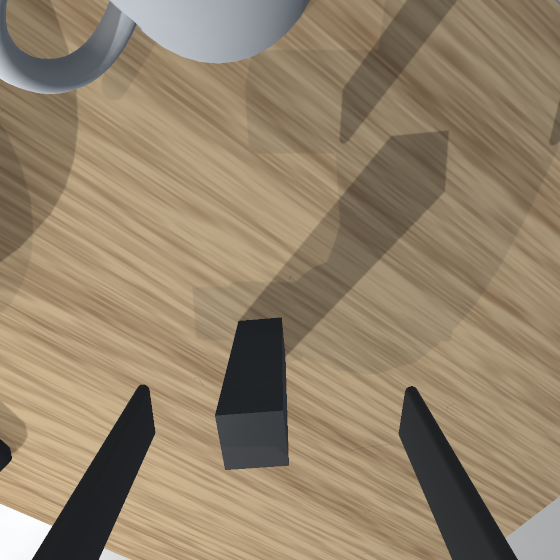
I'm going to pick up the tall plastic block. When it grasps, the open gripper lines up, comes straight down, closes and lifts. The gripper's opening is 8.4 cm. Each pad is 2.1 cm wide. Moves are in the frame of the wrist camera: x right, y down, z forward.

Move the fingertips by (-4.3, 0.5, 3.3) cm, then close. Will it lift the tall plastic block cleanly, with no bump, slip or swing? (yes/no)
no
